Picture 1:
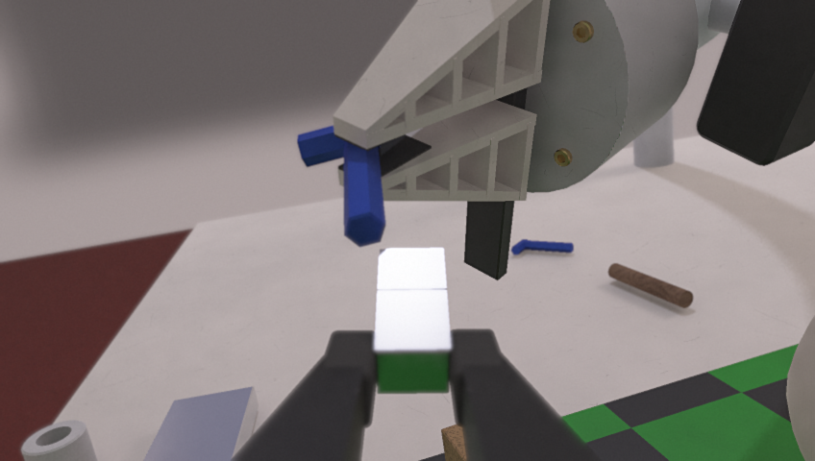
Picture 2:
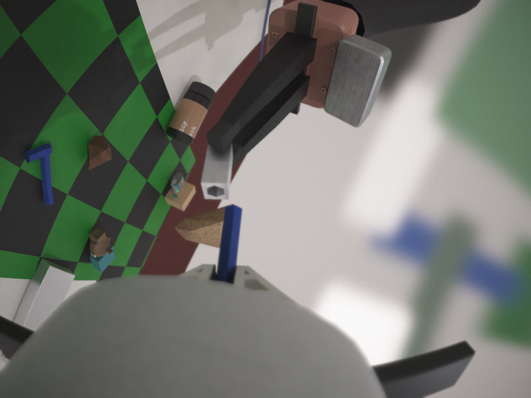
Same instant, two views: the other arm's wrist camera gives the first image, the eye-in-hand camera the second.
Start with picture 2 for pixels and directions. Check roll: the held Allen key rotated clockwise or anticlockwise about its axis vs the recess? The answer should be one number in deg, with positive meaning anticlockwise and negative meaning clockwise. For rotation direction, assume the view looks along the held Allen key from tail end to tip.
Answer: -13
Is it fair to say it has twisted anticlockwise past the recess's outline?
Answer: No
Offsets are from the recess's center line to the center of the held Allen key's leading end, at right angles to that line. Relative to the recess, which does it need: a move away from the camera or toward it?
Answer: toward
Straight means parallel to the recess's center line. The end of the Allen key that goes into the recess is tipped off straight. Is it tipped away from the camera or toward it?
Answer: toward
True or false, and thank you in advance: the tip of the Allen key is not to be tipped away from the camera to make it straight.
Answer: False
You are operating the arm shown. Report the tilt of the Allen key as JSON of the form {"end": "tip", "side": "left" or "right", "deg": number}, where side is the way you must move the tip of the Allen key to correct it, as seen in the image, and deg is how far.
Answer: {"end": "tip", "side": "left", "deg": 3}
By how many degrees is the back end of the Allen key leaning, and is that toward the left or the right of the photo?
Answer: 3°, toward the left.
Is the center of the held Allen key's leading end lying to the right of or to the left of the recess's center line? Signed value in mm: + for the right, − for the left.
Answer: +8
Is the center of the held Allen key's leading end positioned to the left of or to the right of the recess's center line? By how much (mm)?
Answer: 8 mm right
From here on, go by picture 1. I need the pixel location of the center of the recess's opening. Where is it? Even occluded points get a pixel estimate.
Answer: (411, 270)
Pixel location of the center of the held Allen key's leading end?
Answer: (365, 231)
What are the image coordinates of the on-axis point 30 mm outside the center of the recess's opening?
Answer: (410, 181)
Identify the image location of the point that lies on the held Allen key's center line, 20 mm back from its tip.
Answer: (362, 177)
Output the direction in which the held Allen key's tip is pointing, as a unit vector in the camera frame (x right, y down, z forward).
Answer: [0.09, 0.56, -0.82]
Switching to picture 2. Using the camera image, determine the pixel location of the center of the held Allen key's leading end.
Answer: (233, 208)
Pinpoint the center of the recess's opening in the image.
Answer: (215, 191)
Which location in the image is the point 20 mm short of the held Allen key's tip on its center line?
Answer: (228, 254)
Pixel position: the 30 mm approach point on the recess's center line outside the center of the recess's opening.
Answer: (207, 263)
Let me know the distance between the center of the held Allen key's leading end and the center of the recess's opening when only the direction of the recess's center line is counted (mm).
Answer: 3
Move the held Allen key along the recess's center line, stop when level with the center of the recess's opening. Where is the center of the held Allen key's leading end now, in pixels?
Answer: (234, 203)
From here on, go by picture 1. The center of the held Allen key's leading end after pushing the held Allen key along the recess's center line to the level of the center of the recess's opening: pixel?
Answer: (364, 240)
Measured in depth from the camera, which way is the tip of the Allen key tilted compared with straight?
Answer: Toward the camera
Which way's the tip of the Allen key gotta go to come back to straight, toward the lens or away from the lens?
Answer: Away
